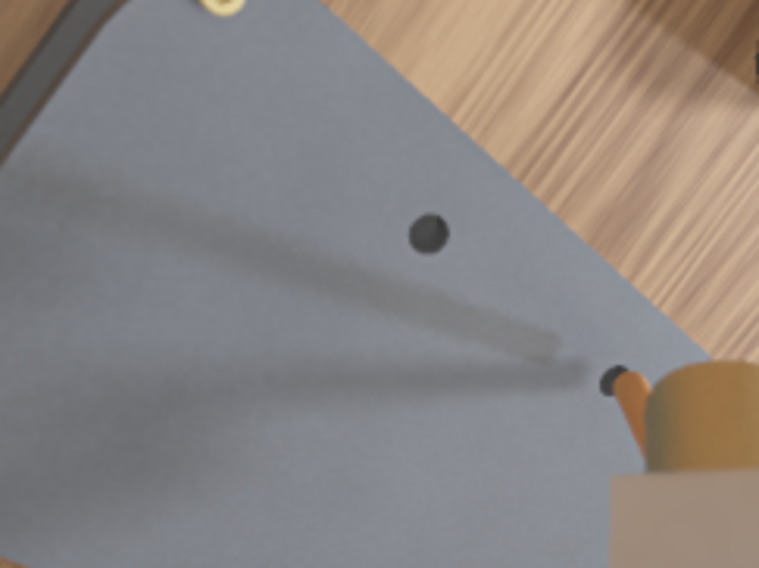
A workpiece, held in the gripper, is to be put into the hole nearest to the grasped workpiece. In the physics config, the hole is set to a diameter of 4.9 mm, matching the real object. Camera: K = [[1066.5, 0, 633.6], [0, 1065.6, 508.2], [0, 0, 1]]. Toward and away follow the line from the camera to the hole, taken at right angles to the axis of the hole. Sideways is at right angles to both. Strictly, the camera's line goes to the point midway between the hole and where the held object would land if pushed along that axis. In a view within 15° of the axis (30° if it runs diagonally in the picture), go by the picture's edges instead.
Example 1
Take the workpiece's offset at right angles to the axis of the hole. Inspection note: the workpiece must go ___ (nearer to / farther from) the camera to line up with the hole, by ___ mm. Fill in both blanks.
Farther from, 1.7 mm
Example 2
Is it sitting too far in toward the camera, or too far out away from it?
Too far in toward the camera
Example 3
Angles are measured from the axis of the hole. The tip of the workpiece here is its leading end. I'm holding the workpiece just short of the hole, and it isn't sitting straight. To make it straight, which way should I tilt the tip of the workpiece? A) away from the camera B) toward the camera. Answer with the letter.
B
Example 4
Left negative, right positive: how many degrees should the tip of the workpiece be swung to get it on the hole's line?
-8°
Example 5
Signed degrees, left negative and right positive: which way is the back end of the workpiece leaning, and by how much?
-8°
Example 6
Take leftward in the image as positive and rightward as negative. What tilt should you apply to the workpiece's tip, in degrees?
8°
